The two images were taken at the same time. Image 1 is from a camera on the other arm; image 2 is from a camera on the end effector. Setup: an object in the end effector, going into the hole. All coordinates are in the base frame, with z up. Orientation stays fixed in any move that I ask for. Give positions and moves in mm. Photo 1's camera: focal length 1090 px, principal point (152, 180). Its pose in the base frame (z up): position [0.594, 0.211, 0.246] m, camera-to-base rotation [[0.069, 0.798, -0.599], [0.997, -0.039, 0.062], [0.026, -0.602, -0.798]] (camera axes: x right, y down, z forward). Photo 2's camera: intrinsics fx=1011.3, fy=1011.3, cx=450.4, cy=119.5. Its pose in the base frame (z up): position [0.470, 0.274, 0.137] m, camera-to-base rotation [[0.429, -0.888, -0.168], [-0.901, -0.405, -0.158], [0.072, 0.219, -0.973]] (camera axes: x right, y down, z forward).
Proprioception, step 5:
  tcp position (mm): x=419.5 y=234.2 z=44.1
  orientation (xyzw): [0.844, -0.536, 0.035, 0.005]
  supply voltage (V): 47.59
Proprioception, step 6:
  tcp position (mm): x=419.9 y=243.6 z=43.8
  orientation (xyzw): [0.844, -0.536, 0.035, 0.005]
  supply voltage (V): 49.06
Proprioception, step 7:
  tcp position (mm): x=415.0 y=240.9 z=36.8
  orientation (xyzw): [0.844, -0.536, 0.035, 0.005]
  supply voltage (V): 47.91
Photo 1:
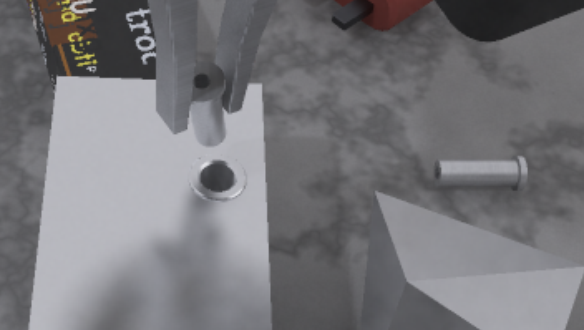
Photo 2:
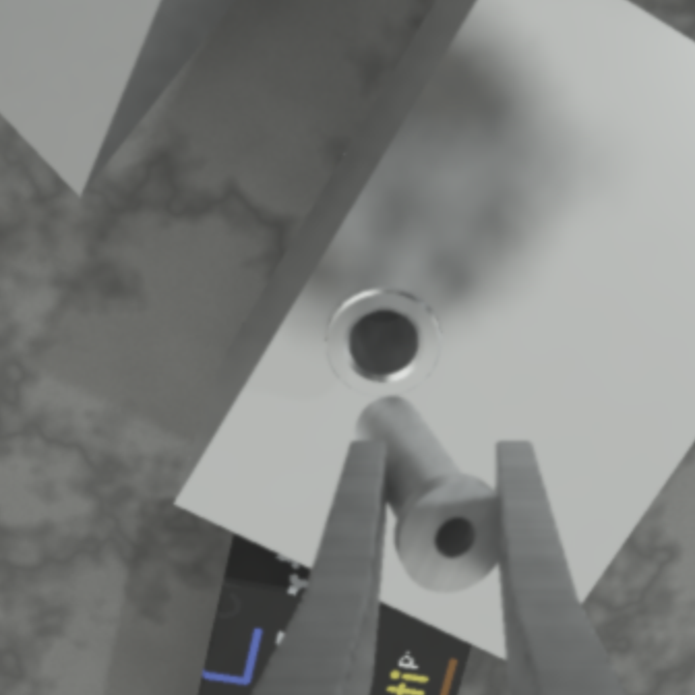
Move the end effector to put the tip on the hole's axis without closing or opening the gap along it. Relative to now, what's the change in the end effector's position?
x=4.3 y=2.5 z=0.0
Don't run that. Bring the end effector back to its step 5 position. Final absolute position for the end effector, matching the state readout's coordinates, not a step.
x=419.5 y=234.2 z=44.1
